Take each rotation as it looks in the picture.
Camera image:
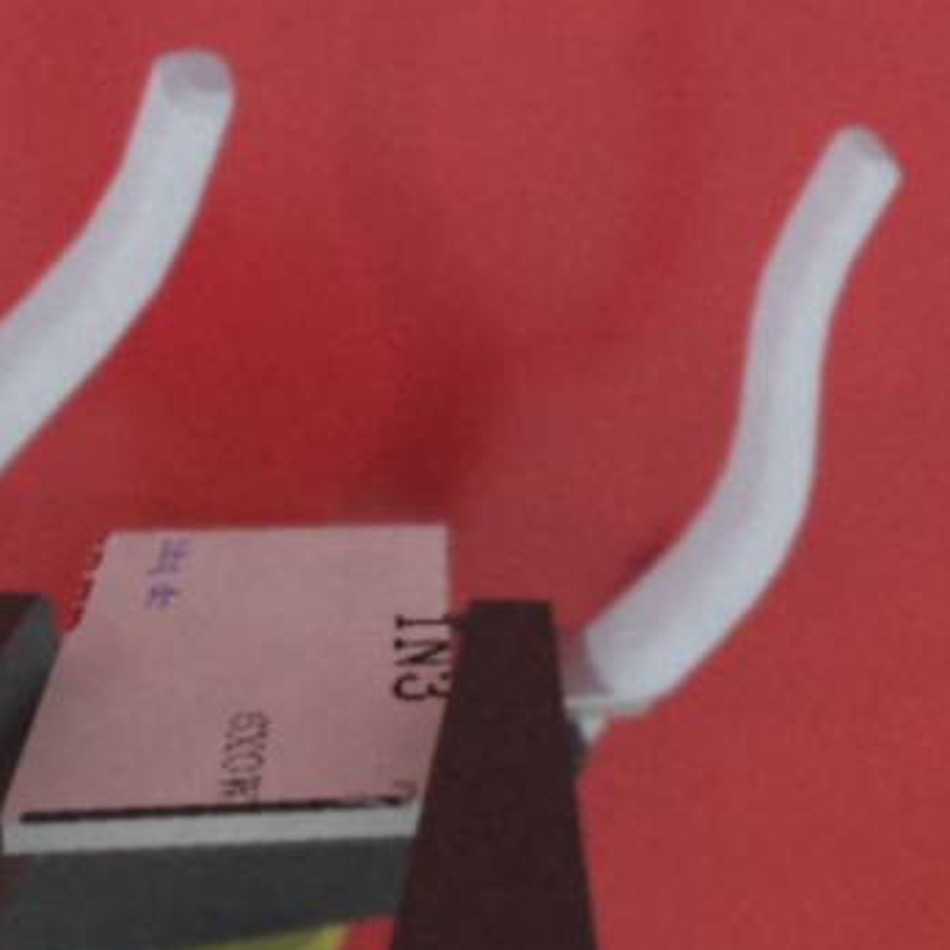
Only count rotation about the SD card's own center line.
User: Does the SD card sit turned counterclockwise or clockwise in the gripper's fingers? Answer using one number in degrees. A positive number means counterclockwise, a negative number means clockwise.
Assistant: -2
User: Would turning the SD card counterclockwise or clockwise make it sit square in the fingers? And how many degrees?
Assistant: 2 degrees counterclockwise
